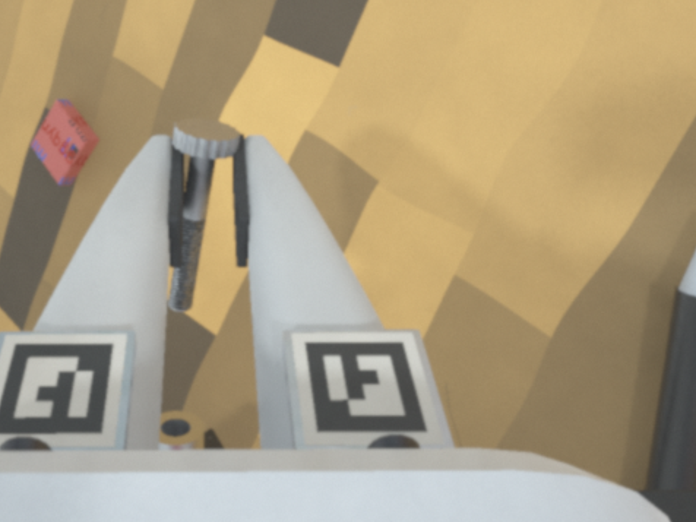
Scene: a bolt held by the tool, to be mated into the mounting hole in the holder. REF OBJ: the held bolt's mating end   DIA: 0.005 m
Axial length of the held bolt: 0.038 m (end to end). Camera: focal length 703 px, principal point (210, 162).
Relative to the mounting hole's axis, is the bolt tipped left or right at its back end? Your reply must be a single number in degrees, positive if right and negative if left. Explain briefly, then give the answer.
Tip at (180, 305)
30 mm back along its center line: (201, 167)
If it were straight, that would be at (179, 159)
The difference has a component of 21.2 px right
At about 5.34 px/mm, that's 21.2 / 5.34 = 4.0 mm
Its back end leans asin(4.0 / 30) = 8° that way, so its tip points left
Answer: +8
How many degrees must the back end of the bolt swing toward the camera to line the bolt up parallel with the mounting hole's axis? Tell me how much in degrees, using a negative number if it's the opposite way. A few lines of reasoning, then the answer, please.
If it were straight, the bolt would be seen about 65° from end-on
It's seen about 57° from end-on
Its back end leans 65 - 57 = 8° toward the camera, so its tip points away from the camera
Answer: -8
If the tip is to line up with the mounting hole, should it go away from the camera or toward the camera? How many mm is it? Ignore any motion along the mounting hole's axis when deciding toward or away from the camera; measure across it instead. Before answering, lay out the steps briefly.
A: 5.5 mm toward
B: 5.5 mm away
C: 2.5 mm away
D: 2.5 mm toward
Tip at (180, 305), mounting hole at (175, 427)
Gap along the axis ≈ 29.4 mm
Pushed straight in, it lands at (180, 434)
Its miss has a component of 7.1 px toward the camera
Scale that way ≈ 2.87 px/mm
Offset = 7.1 / 2.87 = 2.5 mm
Answer: C
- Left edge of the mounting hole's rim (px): (160, 427)
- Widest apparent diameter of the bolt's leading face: 24 px
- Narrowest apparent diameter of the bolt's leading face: 13 px
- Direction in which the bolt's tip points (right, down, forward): [-0.15, 0.92, 0.36]
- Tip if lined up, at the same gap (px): (175, 300)
